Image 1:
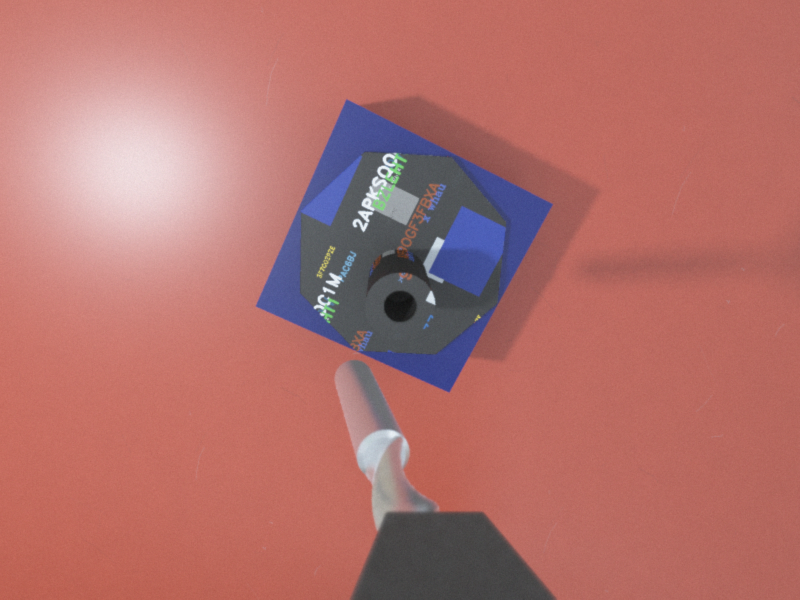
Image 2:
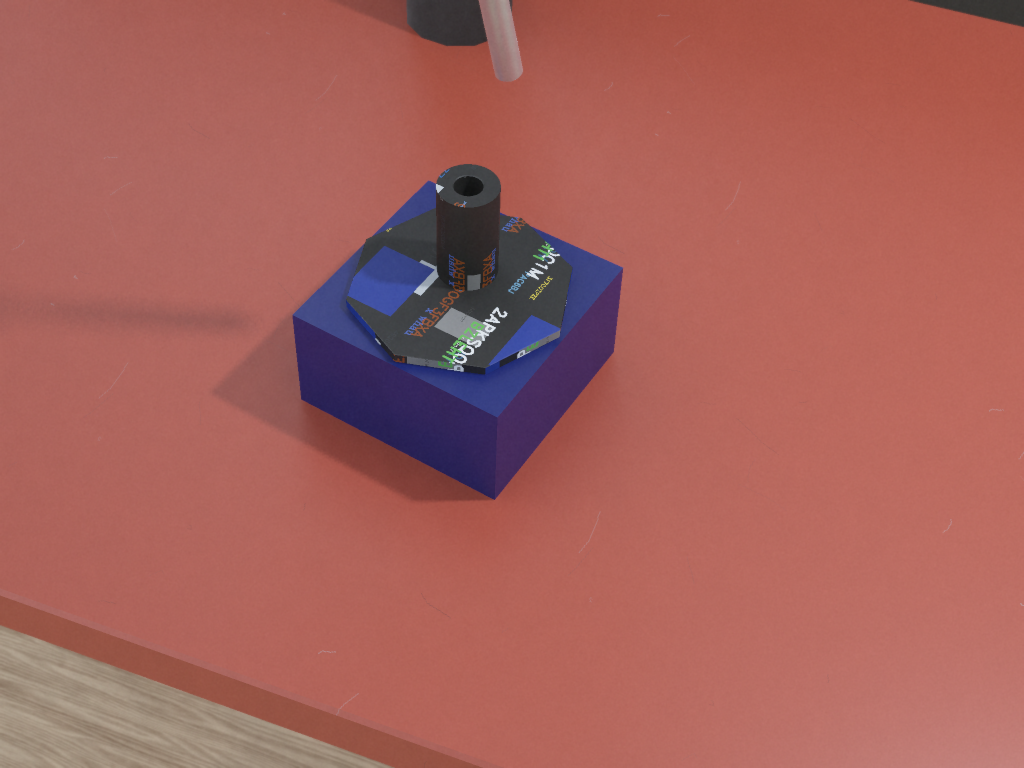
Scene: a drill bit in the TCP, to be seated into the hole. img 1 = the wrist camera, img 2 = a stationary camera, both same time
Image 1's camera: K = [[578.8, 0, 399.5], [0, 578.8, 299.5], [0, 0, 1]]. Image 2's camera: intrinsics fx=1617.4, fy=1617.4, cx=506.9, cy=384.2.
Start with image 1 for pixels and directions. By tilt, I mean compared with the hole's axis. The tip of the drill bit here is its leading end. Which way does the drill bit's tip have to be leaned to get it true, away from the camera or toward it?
Toward

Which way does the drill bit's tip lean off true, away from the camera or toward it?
Away

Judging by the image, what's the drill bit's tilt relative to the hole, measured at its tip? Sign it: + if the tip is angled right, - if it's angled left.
-10.1°

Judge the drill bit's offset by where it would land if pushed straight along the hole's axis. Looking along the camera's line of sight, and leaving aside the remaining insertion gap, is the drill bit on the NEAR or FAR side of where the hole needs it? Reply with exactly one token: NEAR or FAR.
FAR

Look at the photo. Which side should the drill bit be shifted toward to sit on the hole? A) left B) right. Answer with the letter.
B
